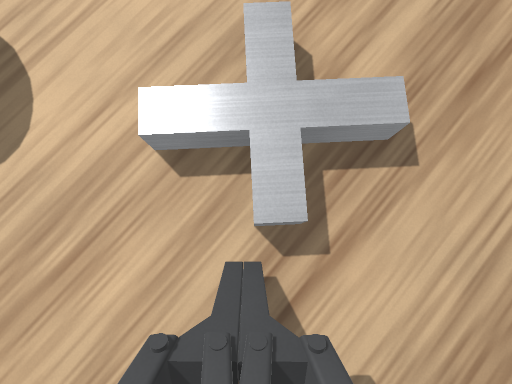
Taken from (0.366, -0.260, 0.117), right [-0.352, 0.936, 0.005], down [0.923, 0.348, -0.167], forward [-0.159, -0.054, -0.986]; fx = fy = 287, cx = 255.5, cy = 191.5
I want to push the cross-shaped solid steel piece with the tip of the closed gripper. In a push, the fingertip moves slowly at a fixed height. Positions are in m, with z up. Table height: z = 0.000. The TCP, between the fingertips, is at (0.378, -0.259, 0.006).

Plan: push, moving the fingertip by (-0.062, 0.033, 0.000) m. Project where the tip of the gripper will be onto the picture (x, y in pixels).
(375, 155)

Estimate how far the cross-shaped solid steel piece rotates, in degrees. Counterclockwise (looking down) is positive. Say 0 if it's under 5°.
29

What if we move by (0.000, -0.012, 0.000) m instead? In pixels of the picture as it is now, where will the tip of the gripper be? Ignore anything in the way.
(214, 262)
